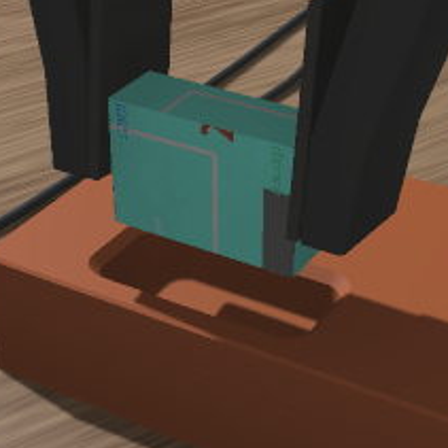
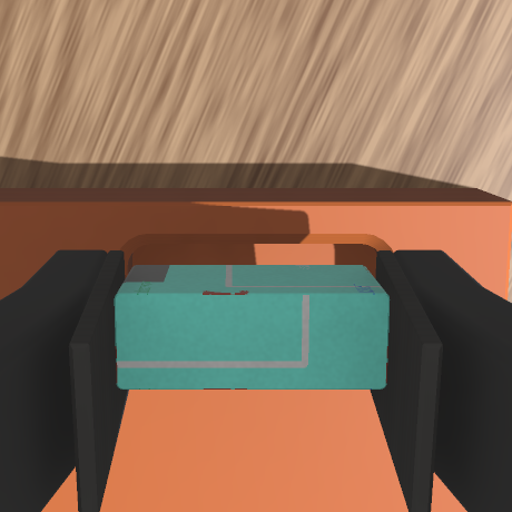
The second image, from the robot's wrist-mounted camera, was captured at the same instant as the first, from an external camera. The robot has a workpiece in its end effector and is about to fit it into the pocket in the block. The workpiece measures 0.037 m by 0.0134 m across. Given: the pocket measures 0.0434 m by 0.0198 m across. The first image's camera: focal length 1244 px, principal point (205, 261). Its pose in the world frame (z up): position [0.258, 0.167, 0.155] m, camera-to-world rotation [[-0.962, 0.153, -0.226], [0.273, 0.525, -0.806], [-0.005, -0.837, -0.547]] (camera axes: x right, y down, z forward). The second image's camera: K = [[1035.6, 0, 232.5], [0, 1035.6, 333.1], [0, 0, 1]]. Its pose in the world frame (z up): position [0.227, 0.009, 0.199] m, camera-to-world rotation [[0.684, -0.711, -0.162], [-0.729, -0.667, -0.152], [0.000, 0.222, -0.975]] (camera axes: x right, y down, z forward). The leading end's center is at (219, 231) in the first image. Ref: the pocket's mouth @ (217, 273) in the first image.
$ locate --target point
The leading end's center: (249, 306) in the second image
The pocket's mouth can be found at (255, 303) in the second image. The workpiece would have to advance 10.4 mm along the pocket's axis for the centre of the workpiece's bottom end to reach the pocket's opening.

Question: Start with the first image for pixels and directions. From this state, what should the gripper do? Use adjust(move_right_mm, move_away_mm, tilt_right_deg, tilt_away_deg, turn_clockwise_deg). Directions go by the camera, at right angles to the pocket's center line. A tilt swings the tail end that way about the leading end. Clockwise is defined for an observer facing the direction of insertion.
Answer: adjust(-0.3, 2.0, 0, 0, 0)
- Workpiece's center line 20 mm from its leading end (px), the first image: (219, 131)
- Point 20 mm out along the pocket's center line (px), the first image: (217, 179)
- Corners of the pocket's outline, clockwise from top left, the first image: (90, 266), (148, 219), (346, 281), (296, 336)
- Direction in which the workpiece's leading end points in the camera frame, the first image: [0.01, 0.84, 0.55]
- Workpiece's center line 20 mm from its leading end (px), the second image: (251, 334)
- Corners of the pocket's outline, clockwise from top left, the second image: (125, 245), (386, 245), (382, 360), (128, 360)
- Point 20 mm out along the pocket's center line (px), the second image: (258, 329)
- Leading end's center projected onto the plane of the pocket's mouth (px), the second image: (248, 294)
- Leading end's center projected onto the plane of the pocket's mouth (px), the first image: (219, 279)
